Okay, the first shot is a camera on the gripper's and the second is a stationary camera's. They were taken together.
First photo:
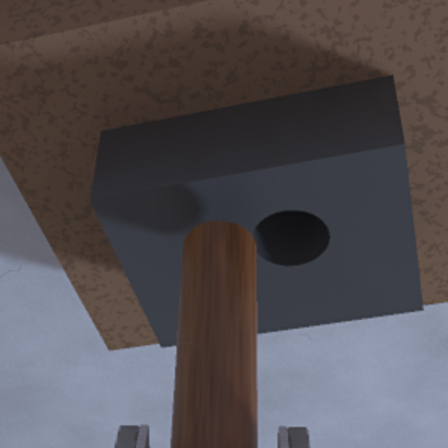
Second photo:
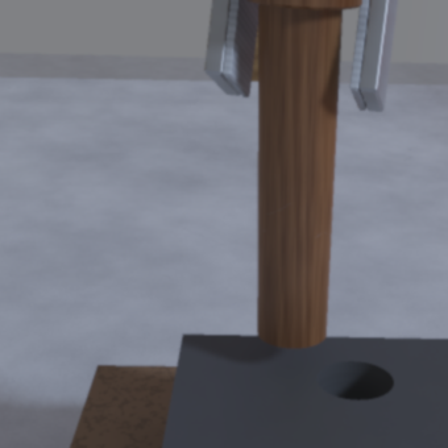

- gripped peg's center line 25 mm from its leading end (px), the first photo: (217, 335)
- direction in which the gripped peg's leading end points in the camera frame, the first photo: [0.01, -0.78, 0.62]
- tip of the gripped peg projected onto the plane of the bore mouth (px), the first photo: (220, 223)

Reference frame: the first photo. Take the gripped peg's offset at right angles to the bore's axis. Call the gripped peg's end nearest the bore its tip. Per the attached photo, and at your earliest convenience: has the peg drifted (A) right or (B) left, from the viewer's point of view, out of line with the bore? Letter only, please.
B

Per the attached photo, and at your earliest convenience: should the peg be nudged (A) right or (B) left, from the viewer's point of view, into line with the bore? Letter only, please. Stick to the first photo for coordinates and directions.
A
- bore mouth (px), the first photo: (290, 239)
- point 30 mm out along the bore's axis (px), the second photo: (363, 259)
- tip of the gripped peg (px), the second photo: (292, 332)
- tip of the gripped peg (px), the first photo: (219, 247)
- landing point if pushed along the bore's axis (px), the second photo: (291, 361)
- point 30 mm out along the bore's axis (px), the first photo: (295, 340)
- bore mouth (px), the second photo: (355, 380)

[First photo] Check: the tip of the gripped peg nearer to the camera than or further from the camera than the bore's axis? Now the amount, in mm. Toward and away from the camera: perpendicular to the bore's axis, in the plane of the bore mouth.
5.3 mm nearer
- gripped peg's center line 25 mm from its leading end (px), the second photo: (294, 230)
